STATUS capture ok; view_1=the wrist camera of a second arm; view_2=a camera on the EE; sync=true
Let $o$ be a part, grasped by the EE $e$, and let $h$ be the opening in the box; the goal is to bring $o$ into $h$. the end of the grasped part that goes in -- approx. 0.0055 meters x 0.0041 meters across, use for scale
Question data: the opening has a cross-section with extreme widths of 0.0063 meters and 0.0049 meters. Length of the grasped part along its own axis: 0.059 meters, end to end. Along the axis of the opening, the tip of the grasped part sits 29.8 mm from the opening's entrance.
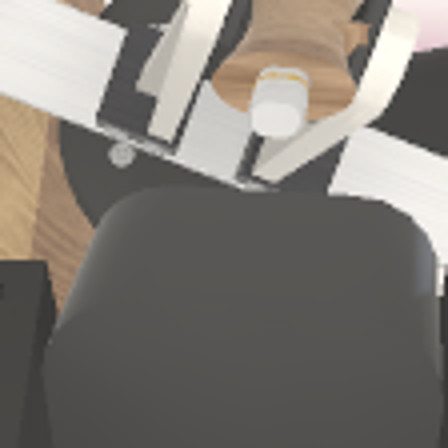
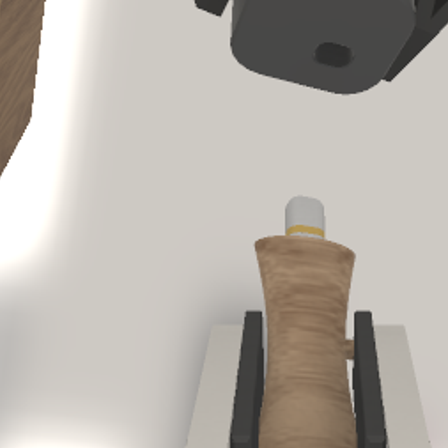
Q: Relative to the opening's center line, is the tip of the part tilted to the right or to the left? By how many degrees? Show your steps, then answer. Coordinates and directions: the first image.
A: Tip at x=275, y=120
30 mm back along its center line: x=301, y=12
If it were straight, that would be at x=297, y=12
The difference has a component of 4.4 px to the right
At about 8.58 px/mm, that's 4.4 / 8.58 = 0.5 mm
Its rear end leans asin(0.5 / 30) = 1° that way, so its tip points to the left
So: Left, 1°
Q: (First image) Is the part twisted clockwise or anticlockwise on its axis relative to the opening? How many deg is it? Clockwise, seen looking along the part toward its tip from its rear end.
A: Anticlockwise, 3°
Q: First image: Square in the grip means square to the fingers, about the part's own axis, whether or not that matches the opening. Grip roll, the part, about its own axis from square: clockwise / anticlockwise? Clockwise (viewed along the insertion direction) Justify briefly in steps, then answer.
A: Across its tip, its midline runs from x=251, y=117 to x=299, y=122
Square in the fingers, that would run from x=252, y=111 to x=297, y=129
So it's rolled about 18° clockwise
So: Clockwise
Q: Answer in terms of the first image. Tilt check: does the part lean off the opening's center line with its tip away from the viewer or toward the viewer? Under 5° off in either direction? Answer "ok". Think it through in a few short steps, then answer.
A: Tip at x=275, y=120
30 mm back along its center line: x=301, y=12
If it were straight, that would be at x=297, y=12
The difference has a component of 0.5 px toward the viewer
At about 8.65 px/mm, that's 0.5 / 8.65 = 0.1 mm
Its rear end leans asin(0.1 / 30) = 0° that way
So: ok
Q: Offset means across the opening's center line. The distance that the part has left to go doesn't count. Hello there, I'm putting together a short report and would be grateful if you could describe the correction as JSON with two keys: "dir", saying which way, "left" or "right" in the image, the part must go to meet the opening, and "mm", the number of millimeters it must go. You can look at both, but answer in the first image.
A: {"dir": "right", "mm": 4.8}
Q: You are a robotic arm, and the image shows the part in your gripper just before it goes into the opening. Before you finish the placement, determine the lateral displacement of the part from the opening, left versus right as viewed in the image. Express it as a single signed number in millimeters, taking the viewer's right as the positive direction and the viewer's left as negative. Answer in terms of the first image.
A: -4.8 mm
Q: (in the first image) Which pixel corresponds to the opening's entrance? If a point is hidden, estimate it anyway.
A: x=303, y=291
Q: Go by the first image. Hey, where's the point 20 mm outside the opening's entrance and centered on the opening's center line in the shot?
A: x=318, y=172
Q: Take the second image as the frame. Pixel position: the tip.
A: x=304, y=203
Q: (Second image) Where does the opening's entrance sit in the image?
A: x=333, y=56
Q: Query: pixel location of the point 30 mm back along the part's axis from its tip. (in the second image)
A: x=308, y=396
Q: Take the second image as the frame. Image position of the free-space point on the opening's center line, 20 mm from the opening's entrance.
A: x=335, y=154
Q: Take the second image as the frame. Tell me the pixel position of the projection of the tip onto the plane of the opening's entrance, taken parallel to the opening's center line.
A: x=305, y=50
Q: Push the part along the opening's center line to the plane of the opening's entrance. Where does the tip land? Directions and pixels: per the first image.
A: x=241, y=282
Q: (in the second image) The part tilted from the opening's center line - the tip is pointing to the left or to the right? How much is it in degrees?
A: Left, 1°
